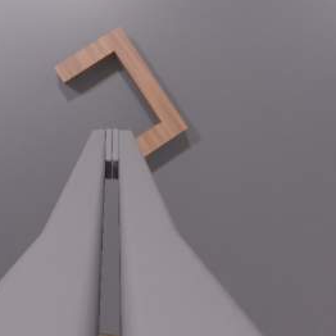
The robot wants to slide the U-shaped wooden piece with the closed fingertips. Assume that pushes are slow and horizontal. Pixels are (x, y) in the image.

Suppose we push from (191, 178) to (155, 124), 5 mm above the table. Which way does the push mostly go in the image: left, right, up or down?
up

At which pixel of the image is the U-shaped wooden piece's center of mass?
(128, 92)

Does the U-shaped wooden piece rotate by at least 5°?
No
